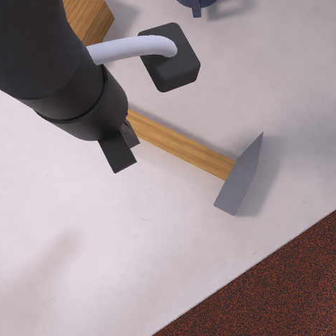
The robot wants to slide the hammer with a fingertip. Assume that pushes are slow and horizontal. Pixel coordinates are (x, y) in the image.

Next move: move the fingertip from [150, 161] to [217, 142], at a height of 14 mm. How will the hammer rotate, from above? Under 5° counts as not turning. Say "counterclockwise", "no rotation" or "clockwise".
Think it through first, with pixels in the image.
In the image, it goes mostly right.
The center of mass is at [231, 174].
The push's line passes above the center of mass.
Pushing right, above the center of mass, turns it clockwise.
Answer: clockwise
